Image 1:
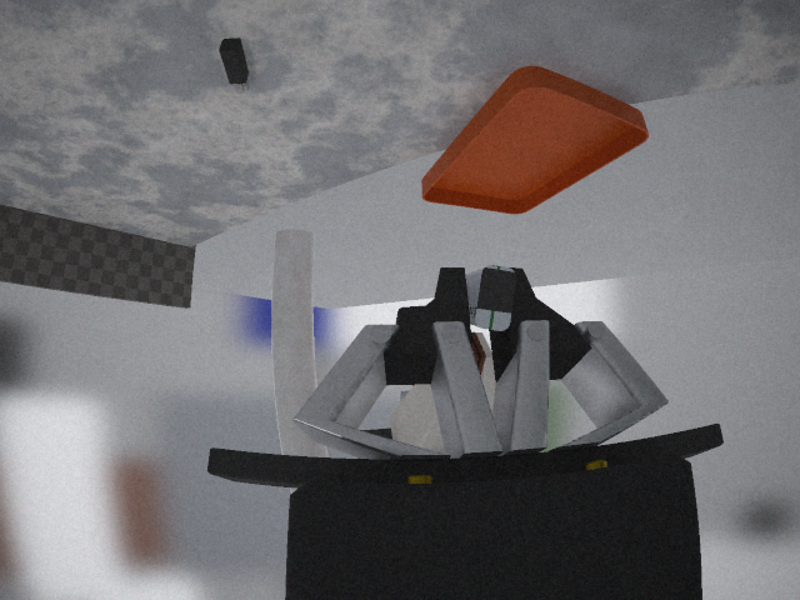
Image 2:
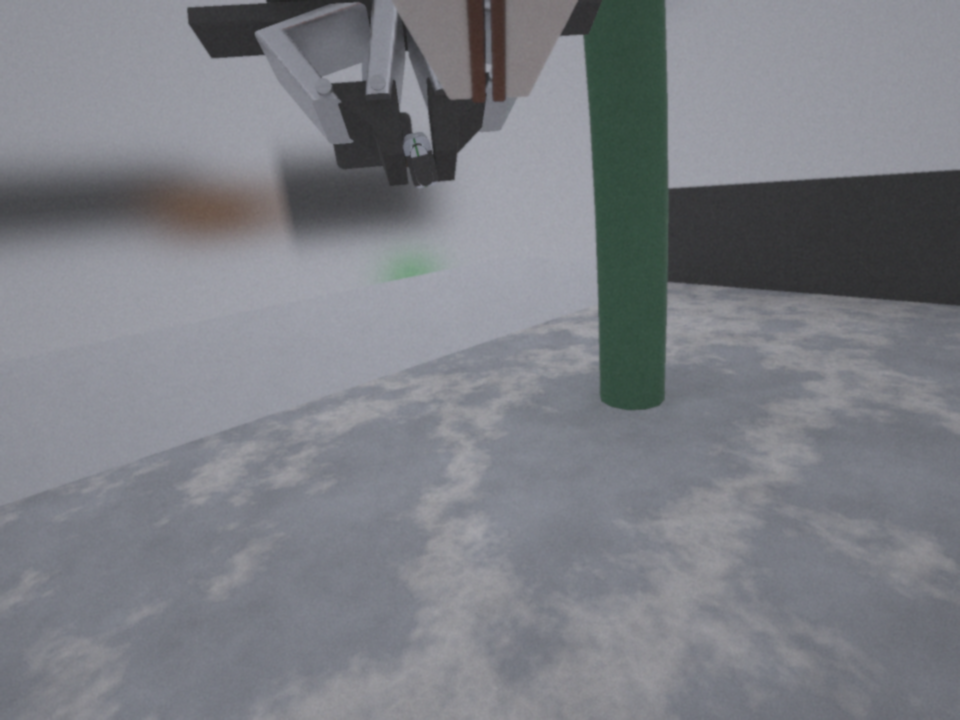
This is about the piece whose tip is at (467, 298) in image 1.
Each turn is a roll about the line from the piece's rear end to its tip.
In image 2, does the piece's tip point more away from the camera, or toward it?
toward
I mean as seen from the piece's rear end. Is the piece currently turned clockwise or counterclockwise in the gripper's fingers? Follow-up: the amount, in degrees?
clockwise, 9 degrees
